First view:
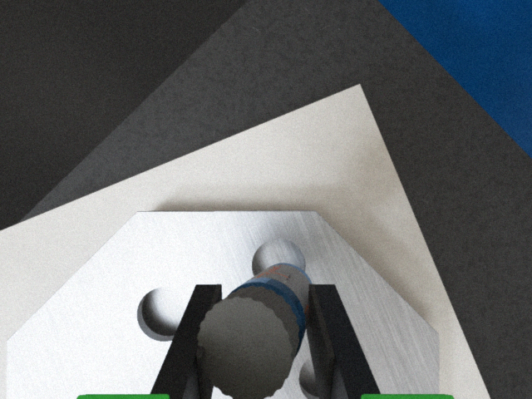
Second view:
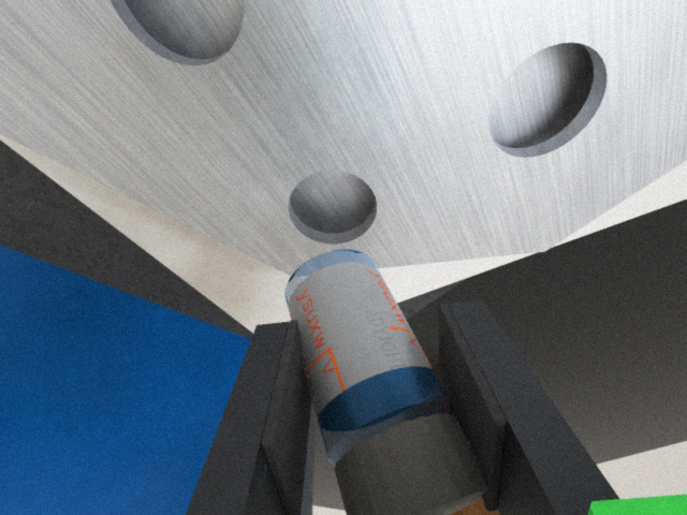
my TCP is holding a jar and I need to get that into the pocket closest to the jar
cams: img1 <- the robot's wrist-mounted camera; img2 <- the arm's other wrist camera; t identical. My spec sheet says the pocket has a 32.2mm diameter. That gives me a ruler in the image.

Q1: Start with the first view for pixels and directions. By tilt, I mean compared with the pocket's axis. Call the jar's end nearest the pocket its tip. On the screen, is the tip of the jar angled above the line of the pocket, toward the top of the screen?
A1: No
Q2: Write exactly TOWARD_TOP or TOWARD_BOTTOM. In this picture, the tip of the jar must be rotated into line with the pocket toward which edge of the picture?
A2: TOWARD_TOP
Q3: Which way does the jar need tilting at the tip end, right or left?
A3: Left
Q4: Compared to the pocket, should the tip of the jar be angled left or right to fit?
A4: Left.
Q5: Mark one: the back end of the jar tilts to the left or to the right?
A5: left
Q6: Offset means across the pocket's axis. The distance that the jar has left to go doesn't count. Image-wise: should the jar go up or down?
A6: Up
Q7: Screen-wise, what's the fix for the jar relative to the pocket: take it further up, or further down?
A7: Take it further up on the screen.
